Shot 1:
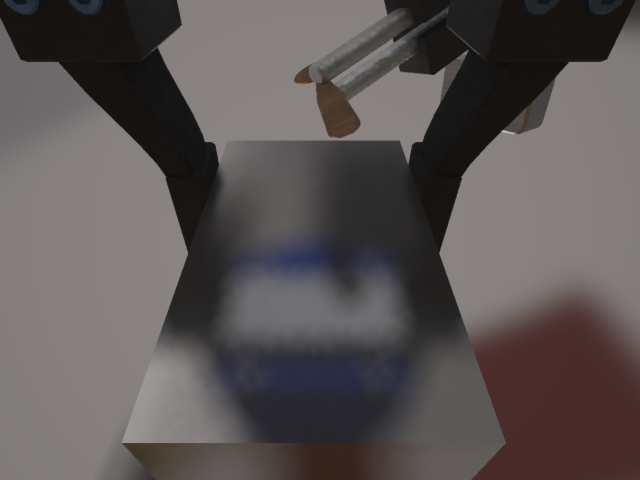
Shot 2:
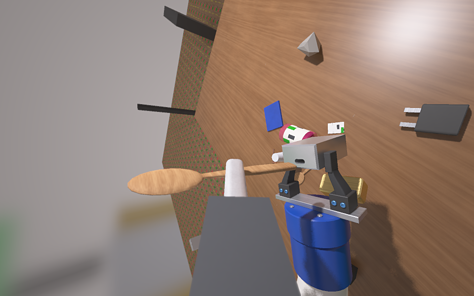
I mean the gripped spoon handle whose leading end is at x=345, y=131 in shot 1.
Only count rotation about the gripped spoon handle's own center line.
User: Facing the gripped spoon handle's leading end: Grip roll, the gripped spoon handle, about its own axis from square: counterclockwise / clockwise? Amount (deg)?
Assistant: 0 deg
